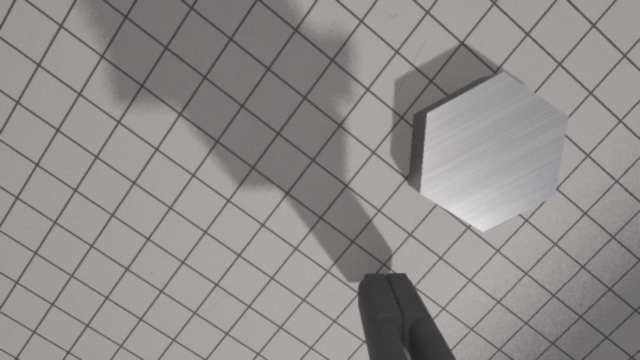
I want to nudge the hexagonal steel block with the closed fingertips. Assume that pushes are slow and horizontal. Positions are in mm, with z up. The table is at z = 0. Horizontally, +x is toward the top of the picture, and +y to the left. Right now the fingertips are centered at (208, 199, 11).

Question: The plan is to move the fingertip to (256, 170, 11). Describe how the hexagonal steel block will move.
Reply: It slides along with almost no turn.

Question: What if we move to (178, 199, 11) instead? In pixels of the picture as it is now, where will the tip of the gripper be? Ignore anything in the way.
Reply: (381, 353)
